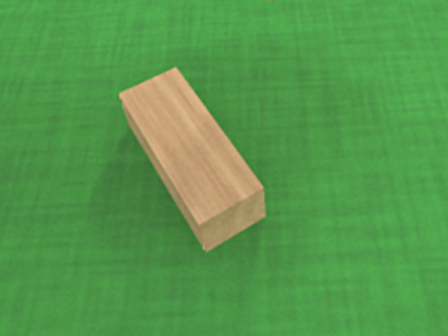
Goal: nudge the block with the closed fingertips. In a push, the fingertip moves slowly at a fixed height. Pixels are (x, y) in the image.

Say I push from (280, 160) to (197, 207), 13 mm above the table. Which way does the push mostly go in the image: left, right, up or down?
left

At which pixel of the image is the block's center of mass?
(189, 153)

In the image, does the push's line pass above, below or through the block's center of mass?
Below it

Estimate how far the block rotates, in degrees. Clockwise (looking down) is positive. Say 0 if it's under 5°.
41
